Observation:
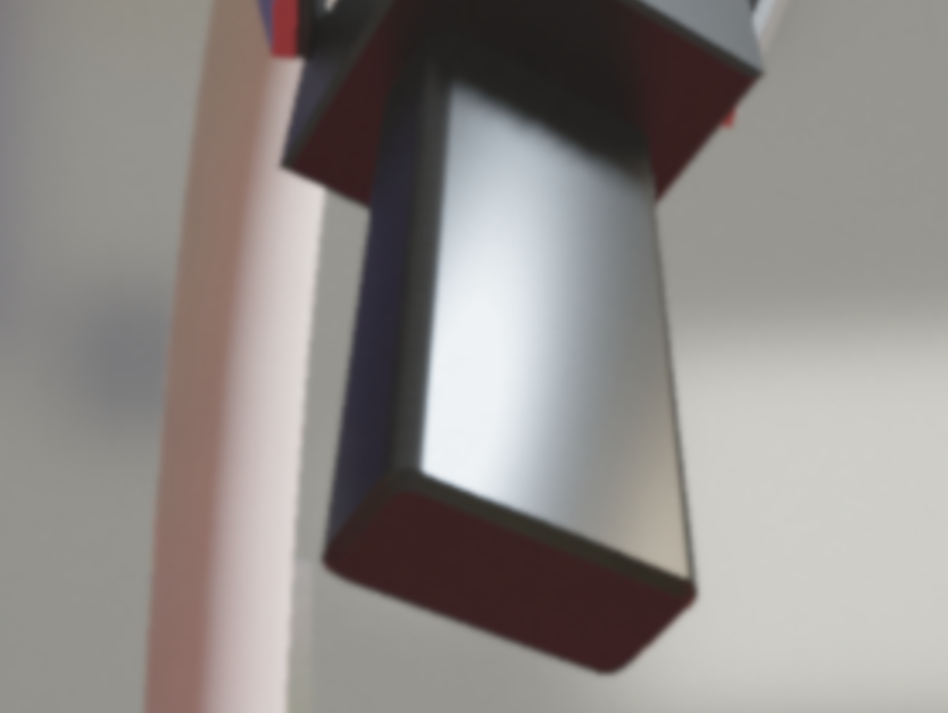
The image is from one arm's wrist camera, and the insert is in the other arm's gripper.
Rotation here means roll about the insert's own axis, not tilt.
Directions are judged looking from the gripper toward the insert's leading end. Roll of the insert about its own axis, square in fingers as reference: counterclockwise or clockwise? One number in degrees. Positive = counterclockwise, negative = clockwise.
23

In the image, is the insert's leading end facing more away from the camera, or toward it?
Toward

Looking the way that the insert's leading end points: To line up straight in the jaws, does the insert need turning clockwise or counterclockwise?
Clockwise
